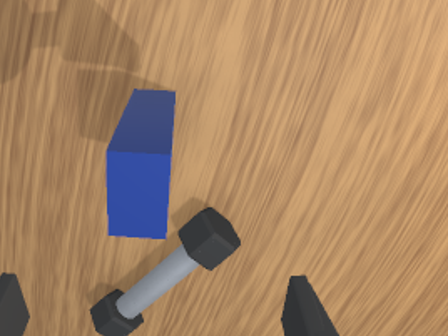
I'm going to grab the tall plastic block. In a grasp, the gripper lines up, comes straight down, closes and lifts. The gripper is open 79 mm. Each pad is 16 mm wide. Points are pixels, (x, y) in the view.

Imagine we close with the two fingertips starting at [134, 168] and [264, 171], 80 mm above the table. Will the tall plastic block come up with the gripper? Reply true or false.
false
